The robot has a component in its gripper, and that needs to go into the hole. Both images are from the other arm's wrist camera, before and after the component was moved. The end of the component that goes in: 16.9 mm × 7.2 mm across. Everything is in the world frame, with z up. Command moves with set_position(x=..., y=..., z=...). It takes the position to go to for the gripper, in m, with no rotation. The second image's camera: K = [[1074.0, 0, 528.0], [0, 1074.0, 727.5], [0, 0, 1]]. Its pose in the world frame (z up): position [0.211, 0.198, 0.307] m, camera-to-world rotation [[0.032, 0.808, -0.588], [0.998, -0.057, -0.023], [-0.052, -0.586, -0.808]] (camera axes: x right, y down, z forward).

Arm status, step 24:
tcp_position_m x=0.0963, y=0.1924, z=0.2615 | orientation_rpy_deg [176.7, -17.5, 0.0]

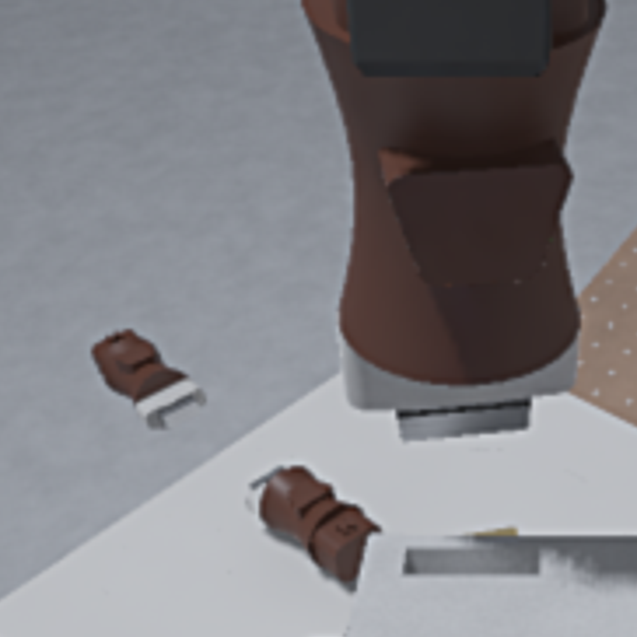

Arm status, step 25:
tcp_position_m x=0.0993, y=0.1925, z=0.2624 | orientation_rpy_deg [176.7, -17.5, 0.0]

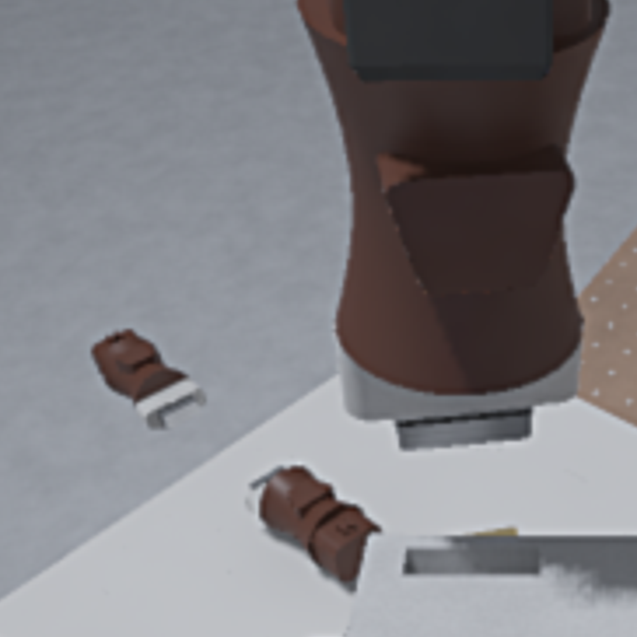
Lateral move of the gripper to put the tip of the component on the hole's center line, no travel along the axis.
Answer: set_position(x=0.1104, y=0.1939, z=0.2658)

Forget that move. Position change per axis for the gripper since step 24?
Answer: x=0.0030, y=0.0001, z=0.0009

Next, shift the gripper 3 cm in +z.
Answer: set_position(x=0.0993, y=0.1925, z=0.2924)
